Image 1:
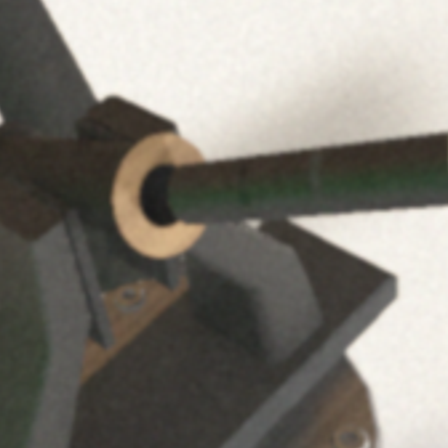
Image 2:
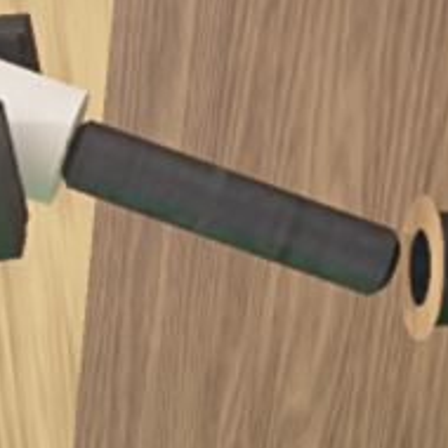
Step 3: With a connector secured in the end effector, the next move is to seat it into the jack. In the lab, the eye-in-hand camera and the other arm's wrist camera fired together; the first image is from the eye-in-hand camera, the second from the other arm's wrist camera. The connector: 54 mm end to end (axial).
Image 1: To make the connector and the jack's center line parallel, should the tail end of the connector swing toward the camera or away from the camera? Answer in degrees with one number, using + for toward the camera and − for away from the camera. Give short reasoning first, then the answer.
Tip at (180, 195)
20 mm back along its center line: (364, 177)
If it were straight, that would be at (327, 217)
The difference has a component of 40.1 px away from the camera
At about 8.3 px/mm, that's 40.1 / 8.3 = 4.8 mm
Its tail end leans asin(4.8 / 20) = 14° that way, so its tip points toward the camera
Answer: +14
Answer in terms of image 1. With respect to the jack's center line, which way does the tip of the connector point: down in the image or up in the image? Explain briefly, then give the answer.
Tip at (180, 195)
20 mm back along its center line: (364, 177)
If it were straight, that would be at (327, 217)
The difference has a component of 46.2 px up in the image
At about 11.47 px/mm, that's 46.2 / 11.47 = 4.0 mm
Its tail end leans asin(4.0 / 20) = 12° that way, so its tip points down in the image
Answer: Down
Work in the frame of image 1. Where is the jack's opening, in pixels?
(164, 195)
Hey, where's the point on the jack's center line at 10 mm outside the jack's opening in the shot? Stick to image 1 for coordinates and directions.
(229, 205)
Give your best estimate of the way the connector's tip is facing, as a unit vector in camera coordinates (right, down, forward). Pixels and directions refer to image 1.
[-0.69, 0.14, 0.71]
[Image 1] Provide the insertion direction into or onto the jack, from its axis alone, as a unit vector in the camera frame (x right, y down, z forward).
[-0.48, -0.02, 0.88]
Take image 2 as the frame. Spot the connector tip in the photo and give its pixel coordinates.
(389, 266)
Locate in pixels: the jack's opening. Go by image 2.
(420, 267)
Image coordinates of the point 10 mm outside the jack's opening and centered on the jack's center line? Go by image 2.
(306, 265)
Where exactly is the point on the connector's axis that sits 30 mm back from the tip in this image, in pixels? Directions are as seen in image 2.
(68, 150)
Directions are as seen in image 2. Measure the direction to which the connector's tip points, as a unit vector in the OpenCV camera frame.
[0.94, 0.34, 0.02]
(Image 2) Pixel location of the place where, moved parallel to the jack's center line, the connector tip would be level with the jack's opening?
(419, 266)
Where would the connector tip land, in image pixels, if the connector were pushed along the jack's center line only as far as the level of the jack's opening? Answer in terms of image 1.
(164, 193)
